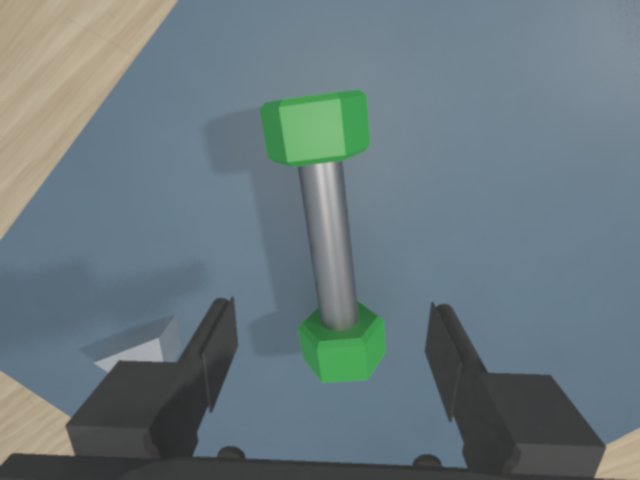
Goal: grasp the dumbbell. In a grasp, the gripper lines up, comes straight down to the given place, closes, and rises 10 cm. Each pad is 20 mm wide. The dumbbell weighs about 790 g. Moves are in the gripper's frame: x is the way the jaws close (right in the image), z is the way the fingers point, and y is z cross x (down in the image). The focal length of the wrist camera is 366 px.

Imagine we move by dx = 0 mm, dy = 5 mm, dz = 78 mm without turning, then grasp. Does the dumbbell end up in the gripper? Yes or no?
No

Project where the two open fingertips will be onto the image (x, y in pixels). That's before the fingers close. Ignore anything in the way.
[272, 248] and [392, 251]
